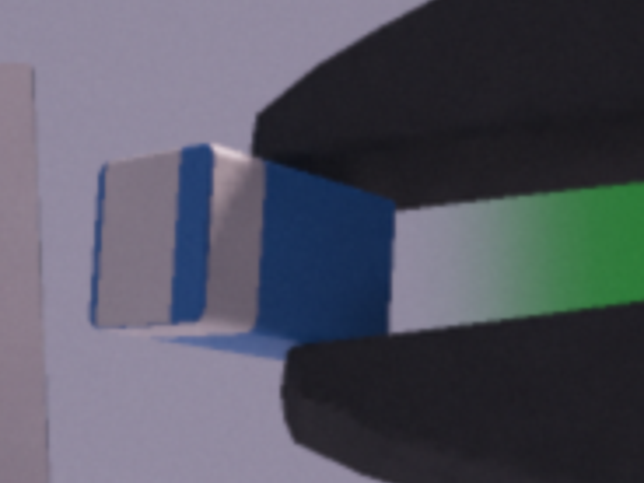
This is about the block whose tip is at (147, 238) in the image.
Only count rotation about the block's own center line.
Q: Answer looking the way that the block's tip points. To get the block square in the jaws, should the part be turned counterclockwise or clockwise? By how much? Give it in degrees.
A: clockwise, 17 deg
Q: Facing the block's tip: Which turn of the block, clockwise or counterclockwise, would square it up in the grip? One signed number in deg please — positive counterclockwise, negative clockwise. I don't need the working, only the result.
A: 17
